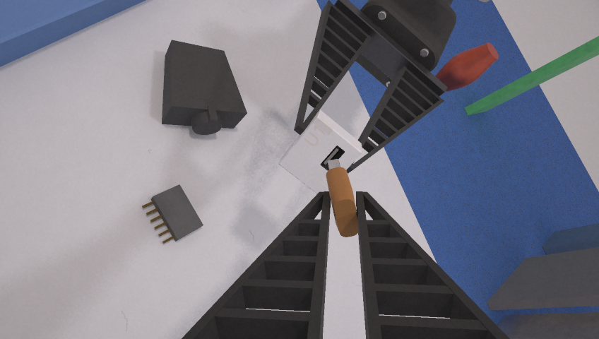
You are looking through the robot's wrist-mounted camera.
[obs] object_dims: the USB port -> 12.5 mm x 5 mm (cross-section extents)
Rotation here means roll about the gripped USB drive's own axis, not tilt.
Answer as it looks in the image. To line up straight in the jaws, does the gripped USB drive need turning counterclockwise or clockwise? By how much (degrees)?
clockwise, 9°
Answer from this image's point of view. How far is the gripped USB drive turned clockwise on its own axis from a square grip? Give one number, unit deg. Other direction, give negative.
-9
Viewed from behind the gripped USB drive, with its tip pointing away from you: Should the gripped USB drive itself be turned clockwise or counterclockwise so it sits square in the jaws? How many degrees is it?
clockwise, 9°
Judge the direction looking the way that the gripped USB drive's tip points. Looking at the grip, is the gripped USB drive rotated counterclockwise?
yes
